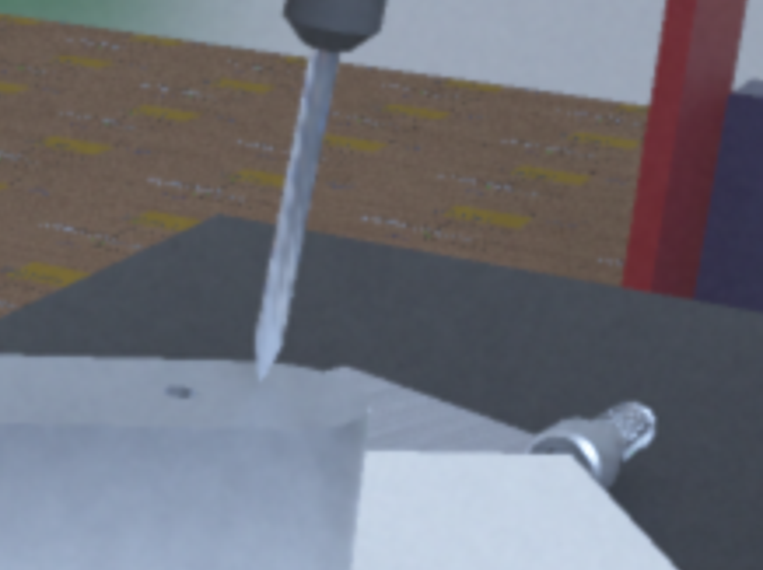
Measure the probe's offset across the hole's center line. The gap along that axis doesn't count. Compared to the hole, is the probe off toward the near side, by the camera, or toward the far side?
Toward the far side, 4.0 mm.

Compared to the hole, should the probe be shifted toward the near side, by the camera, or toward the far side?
Toward the near side, 4.0 mm.

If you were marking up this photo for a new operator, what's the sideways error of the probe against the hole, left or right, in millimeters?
Right, 5.8 mm

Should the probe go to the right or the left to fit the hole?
It should go to the left.

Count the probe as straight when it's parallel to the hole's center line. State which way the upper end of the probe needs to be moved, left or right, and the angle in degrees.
Left, 5 degrees

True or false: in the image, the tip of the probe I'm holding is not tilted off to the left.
False
